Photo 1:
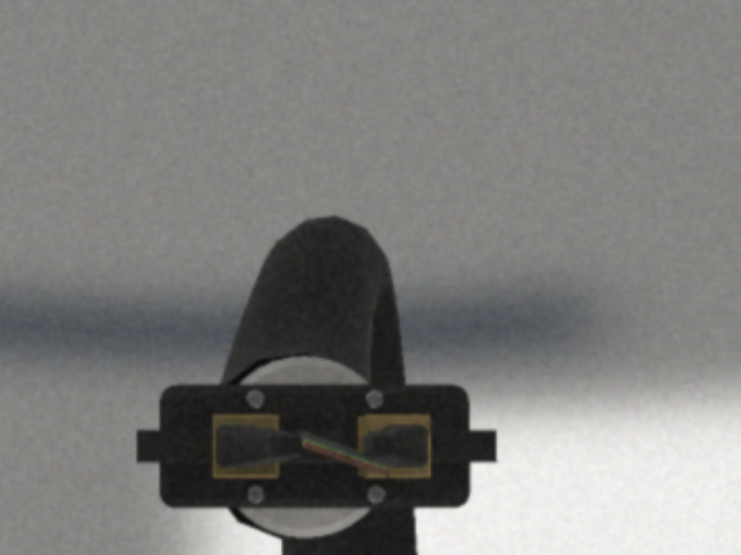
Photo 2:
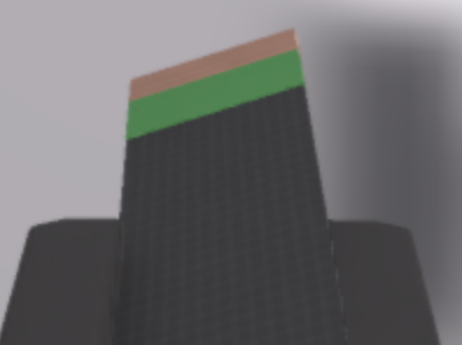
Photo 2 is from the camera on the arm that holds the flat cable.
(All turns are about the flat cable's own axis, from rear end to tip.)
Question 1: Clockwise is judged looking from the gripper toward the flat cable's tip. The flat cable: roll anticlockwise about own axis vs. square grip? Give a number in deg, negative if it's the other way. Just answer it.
19

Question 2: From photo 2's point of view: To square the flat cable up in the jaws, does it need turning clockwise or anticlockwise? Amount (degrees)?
19 degrees clockwise
